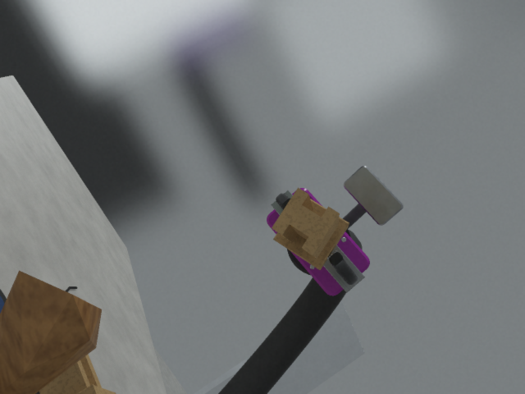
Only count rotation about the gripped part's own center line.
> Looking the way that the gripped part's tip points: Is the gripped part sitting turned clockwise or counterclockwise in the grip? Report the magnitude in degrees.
16° clockwise

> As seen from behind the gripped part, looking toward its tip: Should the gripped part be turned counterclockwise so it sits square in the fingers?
Yes

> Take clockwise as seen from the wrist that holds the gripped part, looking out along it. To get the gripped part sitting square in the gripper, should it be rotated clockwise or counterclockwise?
Counterclockwise

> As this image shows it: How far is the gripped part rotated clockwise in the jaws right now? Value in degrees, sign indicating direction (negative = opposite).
-16
